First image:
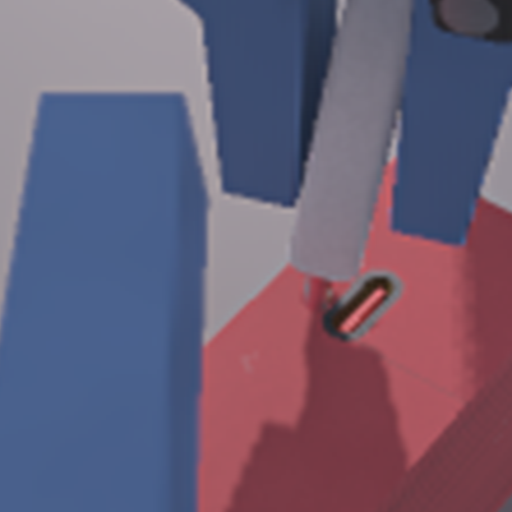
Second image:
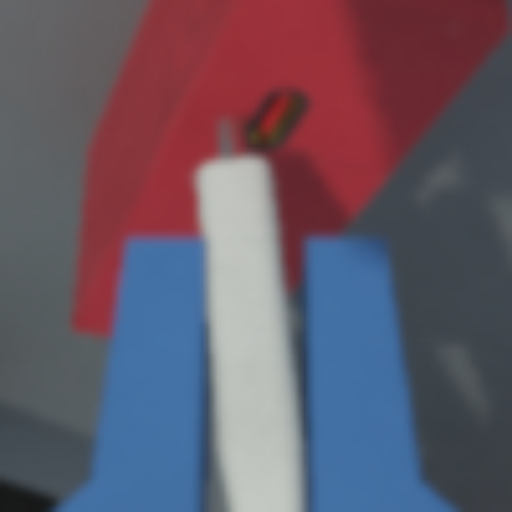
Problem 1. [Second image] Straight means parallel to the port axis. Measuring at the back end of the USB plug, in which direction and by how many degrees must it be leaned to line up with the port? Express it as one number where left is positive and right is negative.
+6°

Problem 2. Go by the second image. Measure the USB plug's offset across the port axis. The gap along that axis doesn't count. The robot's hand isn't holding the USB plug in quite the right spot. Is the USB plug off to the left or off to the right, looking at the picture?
It's off to the left.

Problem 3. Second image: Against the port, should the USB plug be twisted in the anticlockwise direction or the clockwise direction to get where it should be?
clockwise

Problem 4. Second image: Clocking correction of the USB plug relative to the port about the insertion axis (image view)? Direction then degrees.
CW 24 deg

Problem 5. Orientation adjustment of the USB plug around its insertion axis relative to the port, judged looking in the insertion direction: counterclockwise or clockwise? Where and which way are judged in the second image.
clockwise

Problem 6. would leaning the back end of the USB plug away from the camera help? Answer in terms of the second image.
yes

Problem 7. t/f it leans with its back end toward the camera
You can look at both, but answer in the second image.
true
